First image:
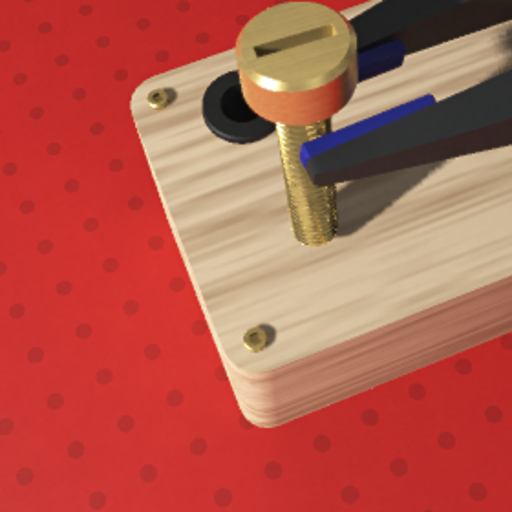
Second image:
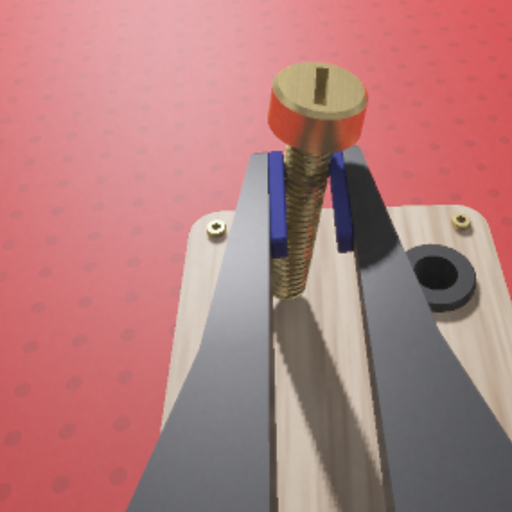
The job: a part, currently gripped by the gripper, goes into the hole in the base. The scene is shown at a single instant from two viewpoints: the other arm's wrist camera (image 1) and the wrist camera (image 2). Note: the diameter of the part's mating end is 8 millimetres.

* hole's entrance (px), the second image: [435, 272]
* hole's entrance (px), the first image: [242, 102]
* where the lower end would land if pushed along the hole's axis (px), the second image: [284, 287]
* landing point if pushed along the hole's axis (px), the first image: [314, 229]
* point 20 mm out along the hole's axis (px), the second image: [443, 192]
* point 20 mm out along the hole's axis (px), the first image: [235, 35]
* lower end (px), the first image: [314, 227]
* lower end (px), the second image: [284, 284]
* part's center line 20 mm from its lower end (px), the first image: [307, 157]
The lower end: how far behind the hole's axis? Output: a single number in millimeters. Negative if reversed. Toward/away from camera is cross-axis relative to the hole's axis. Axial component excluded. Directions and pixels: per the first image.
-25.6
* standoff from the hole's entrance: 0.7 mm
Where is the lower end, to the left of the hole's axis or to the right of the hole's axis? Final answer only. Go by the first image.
right
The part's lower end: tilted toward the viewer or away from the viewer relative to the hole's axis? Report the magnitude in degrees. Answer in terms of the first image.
8 degrees toward
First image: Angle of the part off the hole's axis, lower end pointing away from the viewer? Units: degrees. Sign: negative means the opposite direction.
-8
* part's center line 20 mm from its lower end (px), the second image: [299, 202]
